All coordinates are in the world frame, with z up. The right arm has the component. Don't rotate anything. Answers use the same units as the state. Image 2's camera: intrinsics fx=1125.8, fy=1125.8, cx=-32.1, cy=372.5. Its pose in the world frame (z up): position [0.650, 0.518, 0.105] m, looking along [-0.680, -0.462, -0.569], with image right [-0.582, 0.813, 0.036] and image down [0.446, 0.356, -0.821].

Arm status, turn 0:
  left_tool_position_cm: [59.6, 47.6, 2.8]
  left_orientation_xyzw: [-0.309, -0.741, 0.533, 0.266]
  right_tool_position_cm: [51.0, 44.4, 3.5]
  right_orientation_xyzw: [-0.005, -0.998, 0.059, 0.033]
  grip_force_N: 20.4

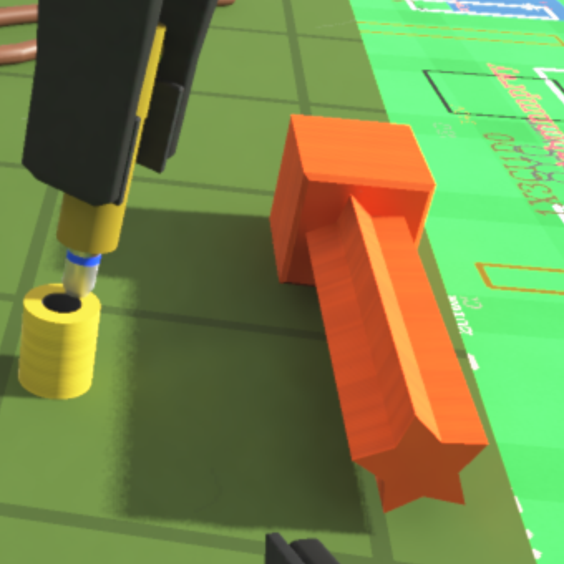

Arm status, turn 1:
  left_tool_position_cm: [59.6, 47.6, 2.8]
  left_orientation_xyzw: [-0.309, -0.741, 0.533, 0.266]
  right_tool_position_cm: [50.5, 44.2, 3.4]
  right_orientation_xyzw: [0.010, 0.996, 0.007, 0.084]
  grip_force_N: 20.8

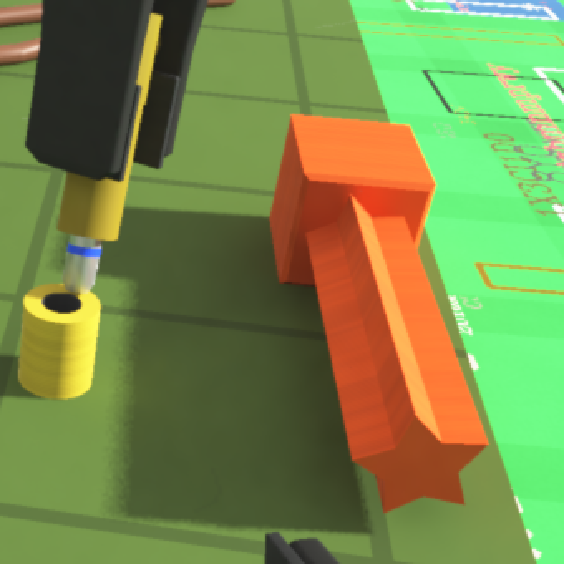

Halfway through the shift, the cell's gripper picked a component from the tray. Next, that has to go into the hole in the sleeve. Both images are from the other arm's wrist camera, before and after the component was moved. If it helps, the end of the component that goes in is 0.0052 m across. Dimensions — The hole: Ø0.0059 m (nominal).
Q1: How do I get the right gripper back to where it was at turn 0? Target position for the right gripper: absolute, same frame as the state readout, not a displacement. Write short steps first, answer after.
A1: Now at [50.5, 44.2, 3.4]
Move by [0.5, 0.2, 0.1]
x: 50.5 + 0.5 = 51.0
y: 44.2 + 0.2 = 44.4
z: 3.4 + 0.1 = 3.5
Answer: [51.0, 44.4, 3.5]
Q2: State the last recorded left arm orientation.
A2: [-0.309, -0.741, 0.533, 0.266]
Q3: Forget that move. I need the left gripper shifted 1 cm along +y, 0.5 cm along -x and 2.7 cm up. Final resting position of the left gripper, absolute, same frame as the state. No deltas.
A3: [59.1, 48.6, 5.5]
